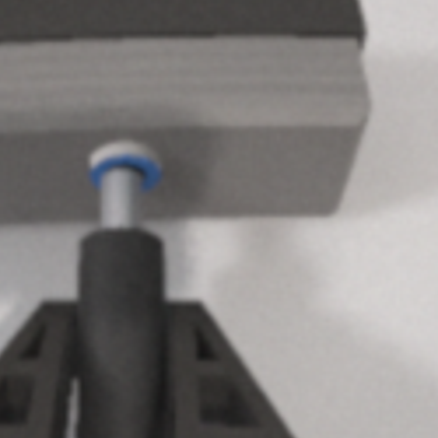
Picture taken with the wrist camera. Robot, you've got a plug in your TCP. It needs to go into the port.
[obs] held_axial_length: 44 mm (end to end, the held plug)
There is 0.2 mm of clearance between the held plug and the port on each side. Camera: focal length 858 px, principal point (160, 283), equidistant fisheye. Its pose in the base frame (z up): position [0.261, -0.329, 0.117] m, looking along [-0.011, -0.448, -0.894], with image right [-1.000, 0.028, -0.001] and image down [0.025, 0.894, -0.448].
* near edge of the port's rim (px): (125, 163)
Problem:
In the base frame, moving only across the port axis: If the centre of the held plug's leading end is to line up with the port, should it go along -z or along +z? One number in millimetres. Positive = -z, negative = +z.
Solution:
0.6
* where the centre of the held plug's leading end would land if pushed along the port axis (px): (122, 173)
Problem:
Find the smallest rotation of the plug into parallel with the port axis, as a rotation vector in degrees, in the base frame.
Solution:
[3, 0, 1]
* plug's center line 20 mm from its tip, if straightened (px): (123, 306)
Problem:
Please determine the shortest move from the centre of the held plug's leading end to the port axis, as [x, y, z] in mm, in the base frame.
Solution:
[-0.4, 0.0, -0.6]
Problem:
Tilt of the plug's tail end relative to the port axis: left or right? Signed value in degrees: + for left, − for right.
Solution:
1
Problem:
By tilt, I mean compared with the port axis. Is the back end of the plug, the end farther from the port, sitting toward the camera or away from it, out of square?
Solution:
Away from it
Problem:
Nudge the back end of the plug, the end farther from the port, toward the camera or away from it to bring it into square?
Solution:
Toward the camera
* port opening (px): (125, 175)
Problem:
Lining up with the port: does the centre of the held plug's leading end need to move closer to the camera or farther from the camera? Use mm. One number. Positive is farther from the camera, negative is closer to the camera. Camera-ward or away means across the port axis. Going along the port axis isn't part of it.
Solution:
0.6
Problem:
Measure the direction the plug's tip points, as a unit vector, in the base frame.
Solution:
[-0.01, -1.00, 0.06]
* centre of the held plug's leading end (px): (122, 174)
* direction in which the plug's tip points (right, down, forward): [-0.01, -0.92, 0.40]
